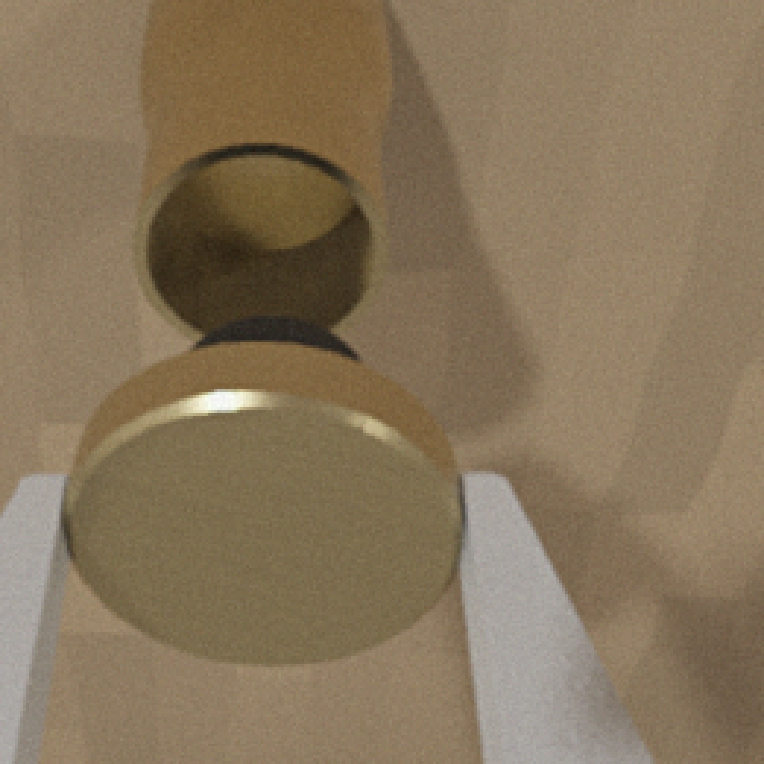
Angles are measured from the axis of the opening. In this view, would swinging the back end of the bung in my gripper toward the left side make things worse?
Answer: Yes

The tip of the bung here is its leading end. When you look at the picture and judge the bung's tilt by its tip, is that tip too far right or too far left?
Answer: The tip is too far right.

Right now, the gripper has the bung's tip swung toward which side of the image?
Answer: Right

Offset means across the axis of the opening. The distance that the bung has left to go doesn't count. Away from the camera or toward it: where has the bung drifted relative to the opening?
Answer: Away from it

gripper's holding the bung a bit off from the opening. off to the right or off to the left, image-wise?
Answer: to the right
